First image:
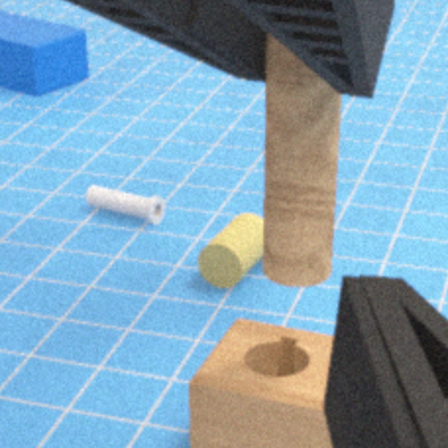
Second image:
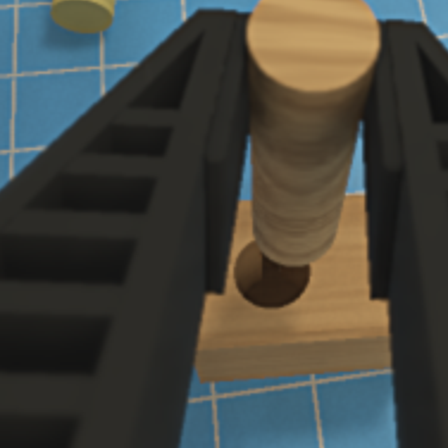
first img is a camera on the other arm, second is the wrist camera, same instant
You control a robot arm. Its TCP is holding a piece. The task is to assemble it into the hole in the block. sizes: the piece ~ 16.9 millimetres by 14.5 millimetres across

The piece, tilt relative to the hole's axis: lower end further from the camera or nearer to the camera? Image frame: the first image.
further

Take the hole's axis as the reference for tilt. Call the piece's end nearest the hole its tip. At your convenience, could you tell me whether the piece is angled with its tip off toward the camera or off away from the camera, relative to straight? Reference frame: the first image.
Away

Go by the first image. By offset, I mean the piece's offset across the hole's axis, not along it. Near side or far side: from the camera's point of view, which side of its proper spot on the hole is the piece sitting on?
Near side

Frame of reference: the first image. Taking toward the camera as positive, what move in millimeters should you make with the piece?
-1 mm

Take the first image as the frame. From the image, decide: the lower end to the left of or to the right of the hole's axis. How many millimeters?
4 mm right

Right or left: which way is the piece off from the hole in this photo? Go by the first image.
It's off to the right.

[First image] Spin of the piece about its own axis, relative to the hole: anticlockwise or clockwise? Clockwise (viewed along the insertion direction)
clockwise

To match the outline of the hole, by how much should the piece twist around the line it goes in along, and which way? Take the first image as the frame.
Anticlockwise, 6°.

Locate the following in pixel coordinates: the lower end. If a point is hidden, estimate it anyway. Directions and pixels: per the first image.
(297, 269)

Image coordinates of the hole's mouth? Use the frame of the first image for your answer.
(276, 359)

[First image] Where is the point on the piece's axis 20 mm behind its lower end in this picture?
(300, 182)

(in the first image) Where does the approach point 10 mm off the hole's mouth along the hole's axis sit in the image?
(277, 319)

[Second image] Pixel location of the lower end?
(294, 224)

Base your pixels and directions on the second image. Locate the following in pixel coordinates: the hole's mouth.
(272, 271)

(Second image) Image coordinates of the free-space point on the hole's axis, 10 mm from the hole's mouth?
(272, 253)

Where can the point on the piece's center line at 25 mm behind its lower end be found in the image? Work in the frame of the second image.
(300, 166)

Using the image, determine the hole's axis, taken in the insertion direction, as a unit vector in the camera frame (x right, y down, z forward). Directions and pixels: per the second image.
[-0.09, 0.50, 0.86]

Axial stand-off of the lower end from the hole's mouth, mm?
23 mm

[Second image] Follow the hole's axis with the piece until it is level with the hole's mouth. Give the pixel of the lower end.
(293, 269)

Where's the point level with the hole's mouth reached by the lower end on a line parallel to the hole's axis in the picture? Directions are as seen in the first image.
(293, 362)
